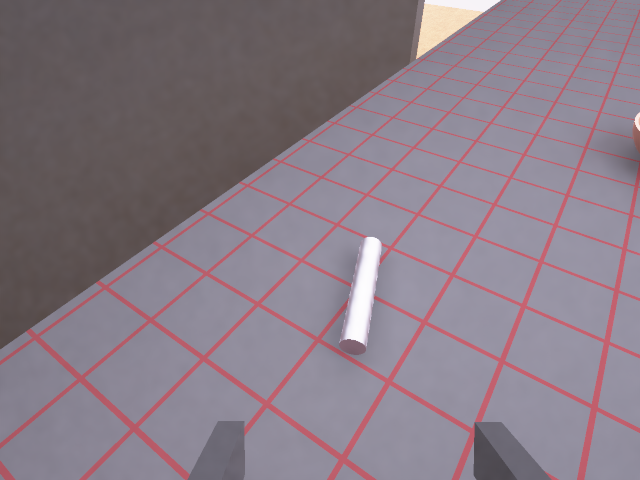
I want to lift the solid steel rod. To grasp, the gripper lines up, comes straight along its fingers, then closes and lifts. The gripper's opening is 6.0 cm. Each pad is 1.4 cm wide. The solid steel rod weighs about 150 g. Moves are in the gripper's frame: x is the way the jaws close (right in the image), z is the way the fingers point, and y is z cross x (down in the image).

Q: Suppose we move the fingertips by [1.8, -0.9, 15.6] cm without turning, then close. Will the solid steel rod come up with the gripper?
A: Yes

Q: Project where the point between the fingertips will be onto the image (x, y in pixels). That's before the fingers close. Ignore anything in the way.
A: [366, 296]

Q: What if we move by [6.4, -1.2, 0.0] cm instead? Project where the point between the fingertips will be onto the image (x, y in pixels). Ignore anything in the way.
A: [602, 400]

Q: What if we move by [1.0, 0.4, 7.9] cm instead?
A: [365, 355]

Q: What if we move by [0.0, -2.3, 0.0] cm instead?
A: [359, 359]

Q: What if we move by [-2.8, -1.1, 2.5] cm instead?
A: [265, 367]

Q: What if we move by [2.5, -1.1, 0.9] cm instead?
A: [444, 391]

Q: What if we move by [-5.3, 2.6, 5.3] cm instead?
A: [214, 432]

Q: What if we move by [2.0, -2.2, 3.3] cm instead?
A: [407, 328]
